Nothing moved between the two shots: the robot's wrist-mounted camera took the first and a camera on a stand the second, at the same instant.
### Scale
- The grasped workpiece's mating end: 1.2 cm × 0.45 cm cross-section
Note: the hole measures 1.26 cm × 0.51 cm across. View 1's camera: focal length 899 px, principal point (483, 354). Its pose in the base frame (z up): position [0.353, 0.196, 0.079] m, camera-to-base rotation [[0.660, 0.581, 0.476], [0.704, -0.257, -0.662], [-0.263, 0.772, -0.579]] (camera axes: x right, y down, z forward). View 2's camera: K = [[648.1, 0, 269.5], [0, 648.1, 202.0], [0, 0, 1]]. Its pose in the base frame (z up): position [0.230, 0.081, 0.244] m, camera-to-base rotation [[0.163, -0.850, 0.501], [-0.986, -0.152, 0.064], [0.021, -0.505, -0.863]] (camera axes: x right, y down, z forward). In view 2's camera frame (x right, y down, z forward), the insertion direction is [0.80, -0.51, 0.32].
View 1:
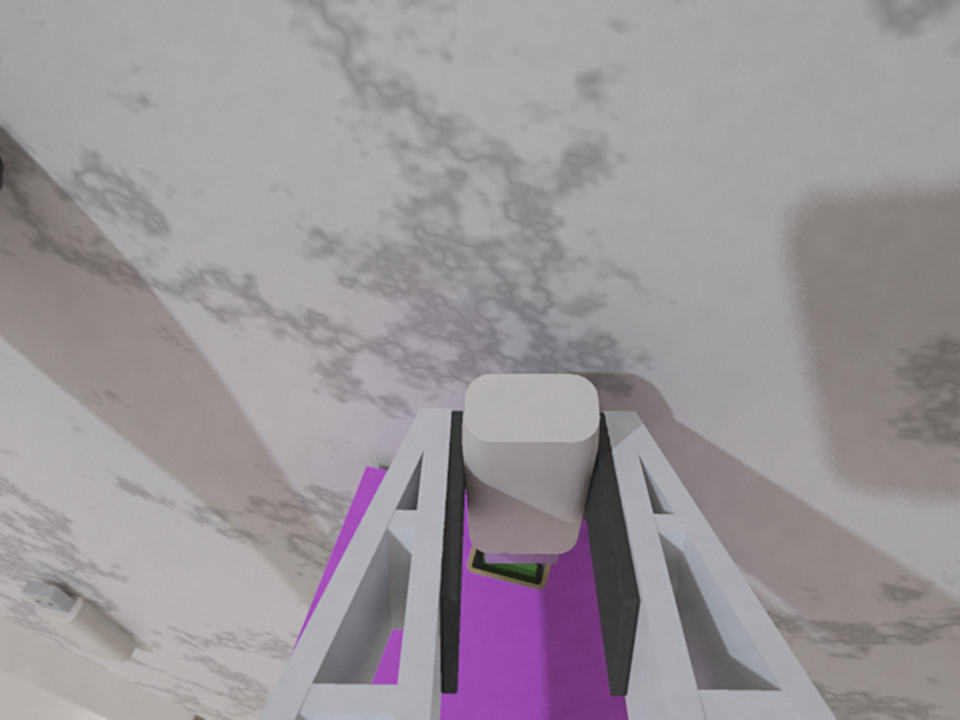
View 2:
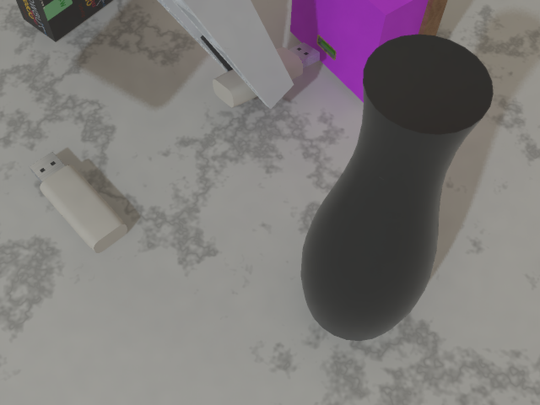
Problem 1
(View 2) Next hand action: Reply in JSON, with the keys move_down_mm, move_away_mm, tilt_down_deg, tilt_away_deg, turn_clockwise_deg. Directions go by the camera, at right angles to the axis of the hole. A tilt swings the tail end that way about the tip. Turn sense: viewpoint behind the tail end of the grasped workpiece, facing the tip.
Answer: {"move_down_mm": 1.8, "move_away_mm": -0.9, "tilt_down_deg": 3, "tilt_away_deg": 4, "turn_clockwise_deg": 15}
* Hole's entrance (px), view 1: (509, 563)
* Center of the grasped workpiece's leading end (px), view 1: (521, 550)
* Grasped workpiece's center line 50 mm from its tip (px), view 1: (531, 412)
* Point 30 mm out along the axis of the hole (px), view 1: (515, 480)
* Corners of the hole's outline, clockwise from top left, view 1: (478, 541), (547, 559), (540, 586), (470, 567)
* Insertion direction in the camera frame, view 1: [-0.01, 0.60, 0.80]
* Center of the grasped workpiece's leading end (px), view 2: (312, 51)
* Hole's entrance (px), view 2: (326, 47)
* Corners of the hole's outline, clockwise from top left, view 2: (318, 35), (335, 51), (334, 59), (317, 43)
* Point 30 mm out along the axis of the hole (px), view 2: (276, 75)
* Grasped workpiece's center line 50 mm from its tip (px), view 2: (225, 92)
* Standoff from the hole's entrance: 7 mm
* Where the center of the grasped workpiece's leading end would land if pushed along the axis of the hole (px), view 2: (323, 44)
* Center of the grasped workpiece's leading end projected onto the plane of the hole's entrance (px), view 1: (519, 568)
